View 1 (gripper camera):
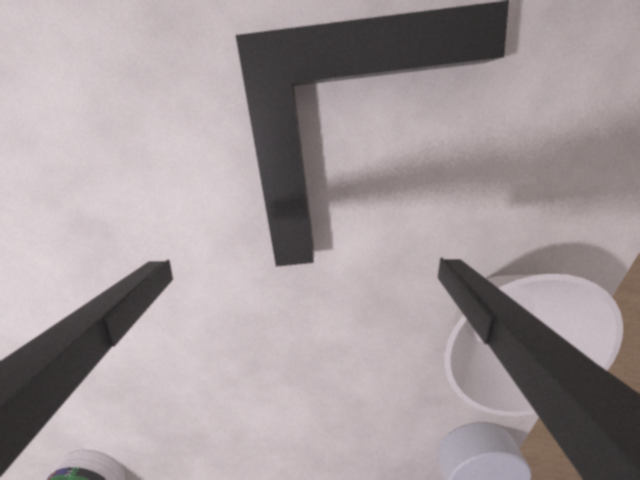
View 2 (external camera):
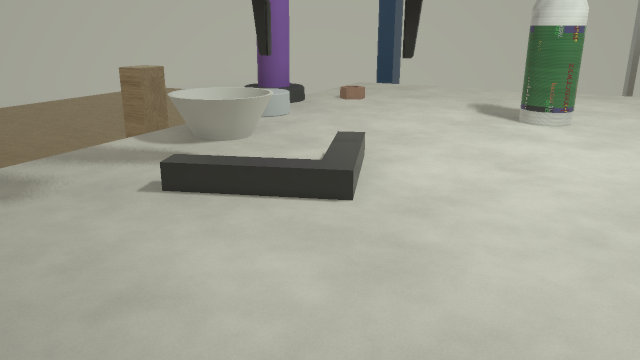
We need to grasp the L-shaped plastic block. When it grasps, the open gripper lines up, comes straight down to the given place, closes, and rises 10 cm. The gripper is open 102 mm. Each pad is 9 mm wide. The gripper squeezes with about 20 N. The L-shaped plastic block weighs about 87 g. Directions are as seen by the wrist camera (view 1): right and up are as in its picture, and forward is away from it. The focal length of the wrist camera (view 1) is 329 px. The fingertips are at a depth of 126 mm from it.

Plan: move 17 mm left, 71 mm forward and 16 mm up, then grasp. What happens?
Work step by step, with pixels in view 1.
Open fingertips: [196, 231] and [367, 230]
Their height above the table: 9 mm
Way in: clear.
The fingers overlap it by 10 mm from their tips.
Width at the pads: 22 mm
Once gripped, the pads press on it head-on.
Weight: about 87 g
Center of mass: [329, 111], 70 mm horizontally from the middle of where it's gripped
The pads can hold that.
Answer: It's held firmly, and lifts cleanly.

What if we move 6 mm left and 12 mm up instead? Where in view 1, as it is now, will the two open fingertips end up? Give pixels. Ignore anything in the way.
[157, 237] and [423, 235]

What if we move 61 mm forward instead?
[220, 259] and [399, 258]

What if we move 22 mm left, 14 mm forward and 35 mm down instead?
[136, 348] and [375, 346]

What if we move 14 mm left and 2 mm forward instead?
[137, 269] and [399, 267]

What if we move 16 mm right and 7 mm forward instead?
[220, 267] and [472, 266]

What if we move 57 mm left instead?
[24, 269] and [290, 267]

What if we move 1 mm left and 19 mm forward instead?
[189, 265] and [421, 264]

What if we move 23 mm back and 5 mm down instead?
[139, 291] and [464, 289]
